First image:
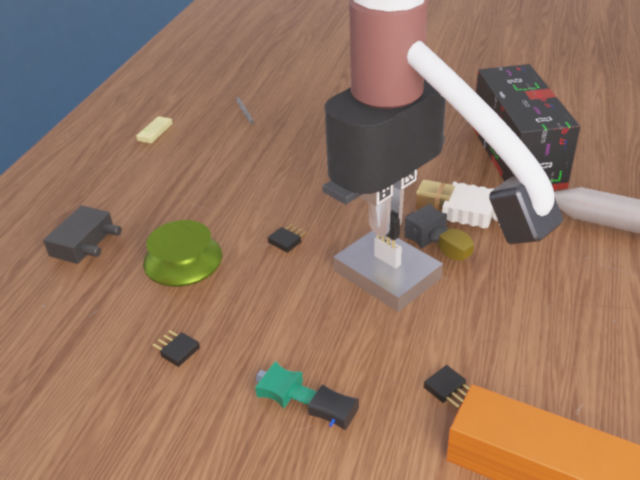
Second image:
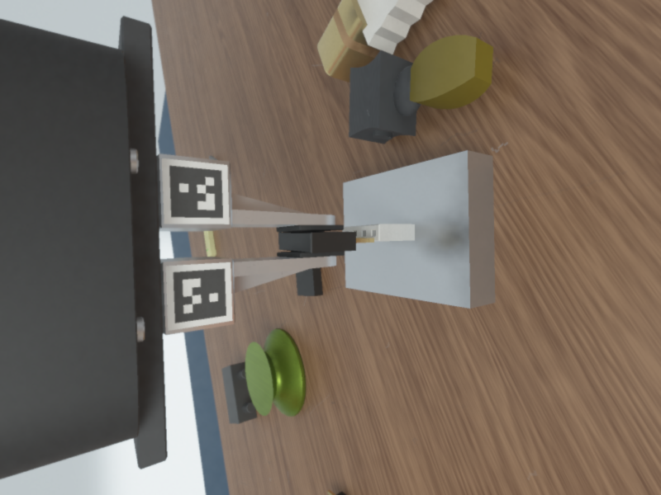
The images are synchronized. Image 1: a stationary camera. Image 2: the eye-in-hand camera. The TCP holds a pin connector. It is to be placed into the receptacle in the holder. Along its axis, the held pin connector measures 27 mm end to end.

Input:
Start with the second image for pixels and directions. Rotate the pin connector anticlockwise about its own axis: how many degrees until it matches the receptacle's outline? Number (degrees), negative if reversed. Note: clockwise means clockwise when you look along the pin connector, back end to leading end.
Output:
2.5

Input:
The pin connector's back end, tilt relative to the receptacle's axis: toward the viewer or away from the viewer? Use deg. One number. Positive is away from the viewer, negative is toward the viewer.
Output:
-0.6

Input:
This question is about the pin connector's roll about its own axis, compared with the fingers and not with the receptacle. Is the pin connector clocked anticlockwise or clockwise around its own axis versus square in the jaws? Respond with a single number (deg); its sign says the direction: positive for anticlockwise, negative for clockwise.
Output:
-2.5

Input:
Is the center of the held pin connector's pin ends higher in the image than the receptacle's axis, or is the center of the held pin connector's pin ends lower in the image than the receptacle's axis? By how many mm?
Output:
lower, 2.1 mm

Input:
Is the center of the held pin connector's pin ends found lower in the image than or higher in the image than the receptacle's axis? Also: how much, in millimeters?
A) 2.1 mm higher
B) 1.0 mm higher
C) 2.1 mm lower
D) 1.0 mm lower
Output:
C

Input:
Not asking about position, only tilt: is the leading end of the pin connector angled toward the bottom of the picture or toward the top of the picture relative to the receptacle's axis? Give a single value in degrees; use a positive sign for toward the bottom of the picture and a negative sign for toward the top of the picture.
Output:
-0.5
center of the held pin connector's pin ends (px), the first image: [385, 243]
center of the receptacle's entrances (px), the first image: [387, 241]
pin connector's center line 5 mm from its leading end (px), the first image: [385, 237]
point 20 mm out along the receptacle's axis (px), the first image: [388, 220]
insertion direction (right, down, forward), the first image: [0.04, 0.78, 0.63]
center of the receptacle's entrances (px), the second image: [359, 233]
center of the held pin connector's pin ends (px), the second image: [358, 239]
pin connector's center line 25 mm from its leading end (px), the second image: [298, 241]
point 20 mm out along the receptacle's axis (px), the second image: [312, 234]
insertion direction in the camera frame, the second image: [0.82, -0.03, 0.57]
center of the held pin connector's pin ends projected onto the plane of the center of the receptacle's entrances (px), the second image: [359, 239]
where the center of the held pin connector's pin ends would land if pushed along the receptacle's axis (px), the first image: [385, 243]

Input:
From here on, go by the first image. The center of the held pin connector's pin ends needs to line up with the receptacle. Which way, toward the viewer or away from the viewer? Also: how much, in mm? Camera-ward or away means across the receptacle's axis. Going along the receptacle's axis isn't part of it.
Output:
away, 1.6 mm

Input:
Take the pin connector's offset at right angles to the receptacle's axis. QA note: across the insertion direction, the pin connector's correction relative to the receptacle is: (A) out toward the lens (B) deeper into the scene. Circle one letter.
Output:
B
